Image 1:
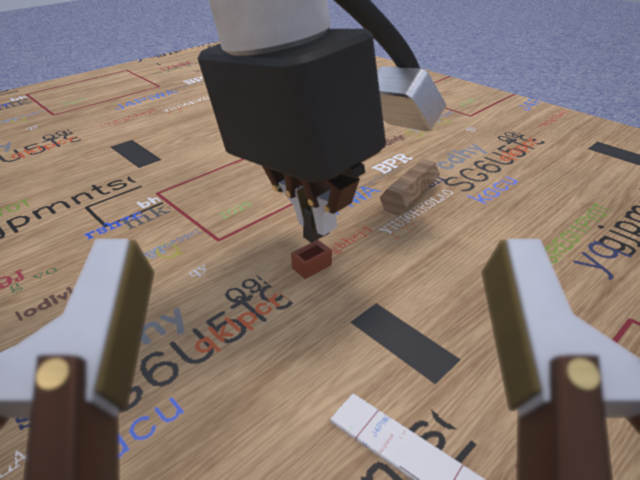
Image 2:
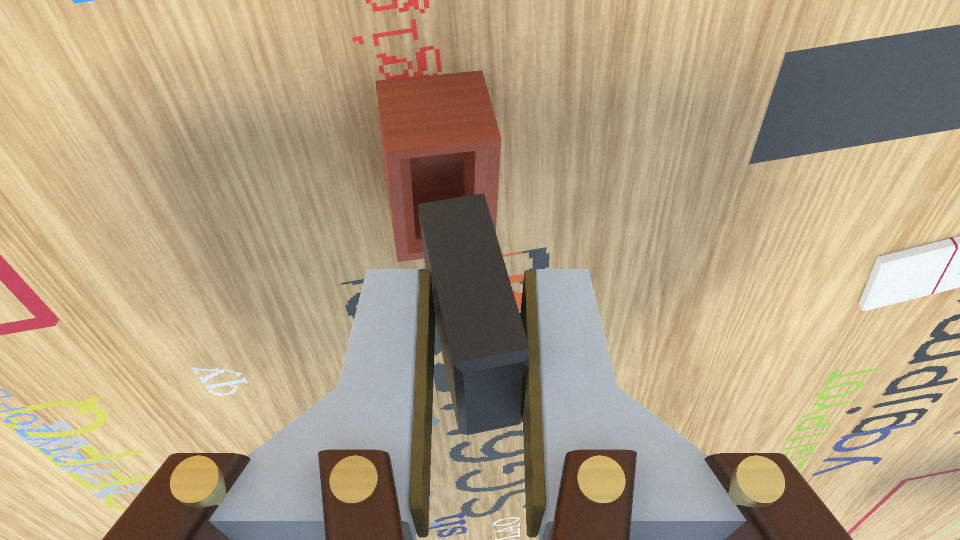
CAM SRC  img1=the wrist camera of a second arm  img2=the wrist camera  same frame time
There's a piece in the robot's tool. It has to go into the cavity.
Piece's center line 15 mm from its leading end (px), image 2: [476, 332]
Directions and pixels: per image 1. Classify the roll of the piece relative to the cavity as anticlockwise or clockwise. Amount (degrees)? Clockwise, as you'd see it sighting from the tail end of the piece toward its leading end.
Anticlockwise, 2 degrees
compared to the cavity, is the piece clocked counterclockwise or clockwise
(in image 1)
counterclockwise
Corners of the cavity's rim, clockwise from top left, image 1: [297, 253], [317, 243], [325, 249], [305, 259]
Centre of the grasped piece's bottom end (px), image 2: [452, 236]
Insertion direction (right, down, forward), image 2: [-0.17, -0.79, 0.59]
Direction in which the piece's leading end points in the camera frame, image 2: [-0.21, -0.77, 0.60]
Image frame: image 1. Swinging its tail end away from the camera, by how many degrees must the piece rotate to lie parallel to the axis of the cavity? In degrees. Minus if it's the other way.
1
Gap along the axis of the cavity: 9.8 mm
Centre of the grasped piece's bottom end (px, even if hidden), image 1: [316, 236]
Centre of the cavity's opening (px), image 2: [445, 205]
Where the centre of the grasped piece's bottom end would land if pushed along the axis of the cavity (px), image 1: [316, 248]
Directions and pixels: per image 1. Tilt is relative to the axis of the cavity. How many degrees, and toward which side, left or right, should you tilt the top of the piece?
2 degrees, left
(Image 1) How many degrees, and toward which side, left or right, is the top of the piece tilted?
2 degrees, right
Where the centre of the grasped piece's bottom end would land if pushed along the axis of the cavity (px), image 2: [441, 182]
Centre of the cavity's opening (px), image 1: [311, 251]
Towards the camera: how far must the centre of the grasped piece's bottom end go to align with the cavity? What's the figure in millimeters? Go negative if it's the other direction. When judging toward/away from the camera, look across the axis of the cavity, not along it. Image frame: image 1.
3.3
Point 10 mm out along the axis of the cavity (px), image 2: [456, 260]
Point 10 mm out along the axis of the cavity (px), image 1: [311, 239]
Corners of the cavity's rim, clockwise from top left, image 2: [411, 165], [477, 158], [475, 239], [416, 246]
